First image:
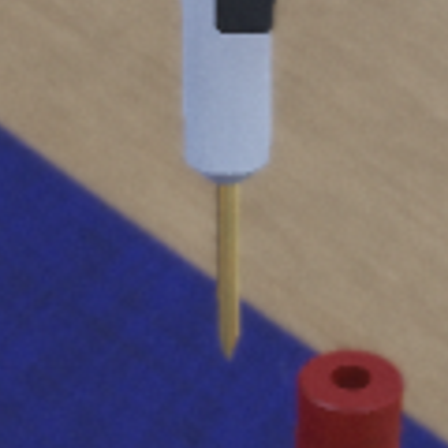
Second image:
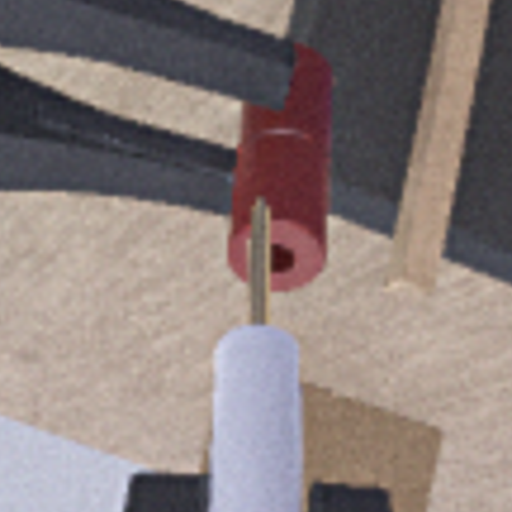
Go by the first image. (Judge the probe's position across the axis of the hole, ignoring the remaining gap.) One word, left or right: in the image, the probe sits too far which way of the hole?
left
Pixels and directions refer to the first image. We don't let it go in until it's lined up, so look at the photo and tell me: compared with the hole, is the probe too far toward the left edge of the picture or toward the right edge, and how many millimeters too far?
Toward the left edge, 12.6 mm
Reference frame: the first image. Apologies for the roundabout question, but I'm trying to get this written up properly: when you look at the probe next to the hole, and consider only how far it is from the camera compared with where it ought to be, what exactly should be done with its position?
Move it farther from the camera
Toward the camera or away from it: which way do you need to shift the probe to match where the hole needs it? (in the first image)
Away
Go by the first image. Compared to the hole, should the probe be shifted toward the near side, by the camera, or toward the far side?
Toward the far side, 3.0 mm.
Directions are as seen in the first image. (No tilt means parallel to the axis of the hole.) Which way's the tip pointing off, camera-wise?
Toward the camera.
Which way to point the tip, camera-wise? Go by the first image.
Away from the camera.
